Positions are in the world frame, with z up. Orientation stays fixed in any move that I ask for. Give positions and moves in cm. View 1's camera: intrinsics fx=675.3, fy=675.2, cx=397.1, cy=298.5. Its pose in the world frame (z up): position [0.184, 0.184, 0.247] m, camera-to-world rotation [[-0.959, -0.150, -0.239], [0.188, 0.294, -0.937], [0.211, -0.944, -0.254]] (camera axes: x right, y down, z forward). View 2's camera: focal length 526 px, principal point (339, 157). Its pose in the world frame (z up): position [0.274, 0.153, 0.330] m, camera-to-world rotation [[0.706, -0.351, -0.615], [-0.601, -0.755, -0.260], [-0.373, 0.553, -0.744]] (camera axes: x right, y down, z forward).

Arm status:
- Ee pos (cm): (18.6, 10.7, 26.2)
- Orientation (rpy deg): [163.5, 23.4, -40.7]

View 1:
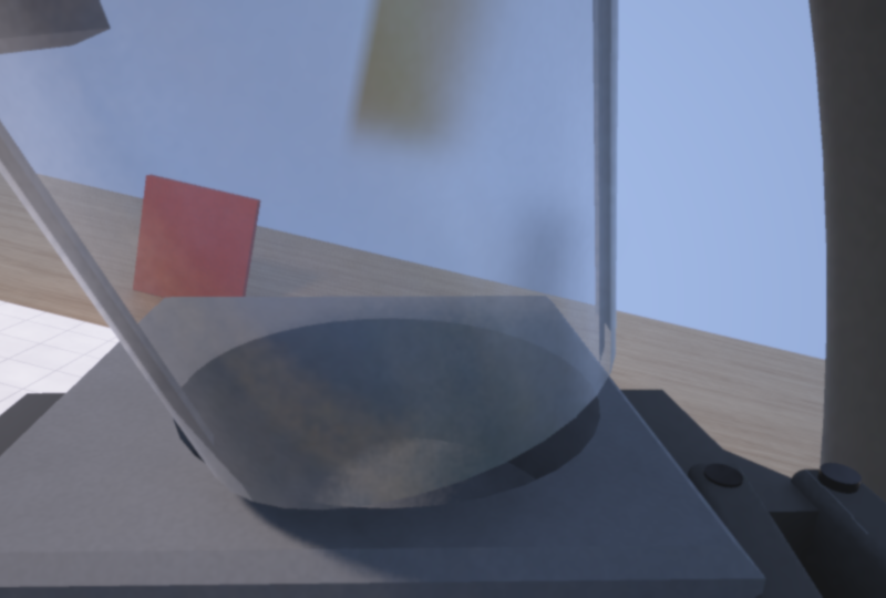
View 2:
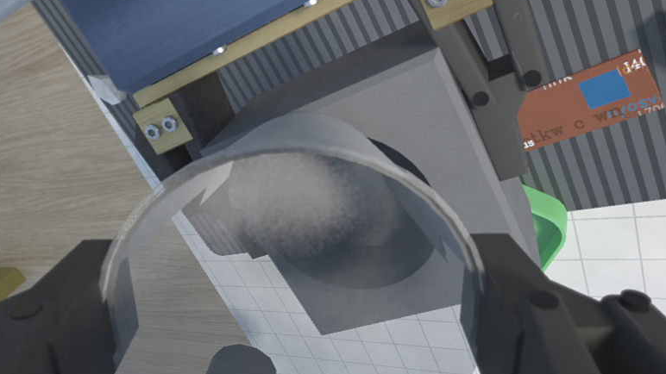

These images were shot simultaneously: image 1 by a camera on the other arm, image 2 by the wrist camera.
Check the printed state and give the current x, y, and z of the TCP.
(18.6, 10.7, 26.2)
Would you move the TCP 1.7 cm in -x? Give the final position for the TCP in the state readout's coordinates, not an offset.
(16.9, 10.7, 26.2)
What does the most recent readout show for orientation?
[163.5, 23.4, -40.7]
